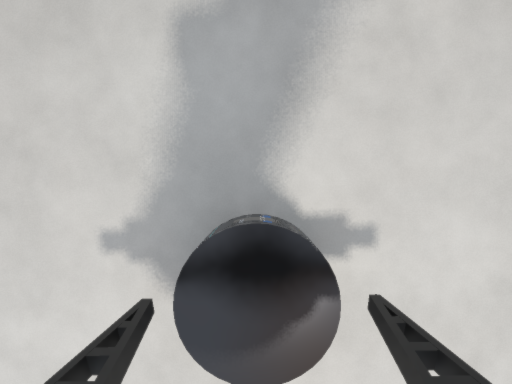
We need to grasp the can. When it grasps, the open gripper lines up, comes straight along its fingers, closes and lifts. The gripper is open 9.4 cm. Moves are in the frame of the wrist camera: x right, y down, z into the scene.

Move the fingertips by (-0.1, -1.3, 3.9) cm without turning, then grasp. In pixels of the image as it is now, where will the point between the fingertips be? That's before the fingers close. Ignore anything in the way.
(257, 253)

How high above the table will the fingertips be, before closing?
1.3 cm

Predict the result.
It's held firmly, and lifts cleanly.

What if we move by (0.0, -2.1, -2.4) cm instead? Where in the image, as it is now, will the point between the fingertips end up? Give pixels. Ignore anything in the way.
(261, 272)

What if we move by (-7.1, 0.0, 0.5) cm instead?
(105, 299)
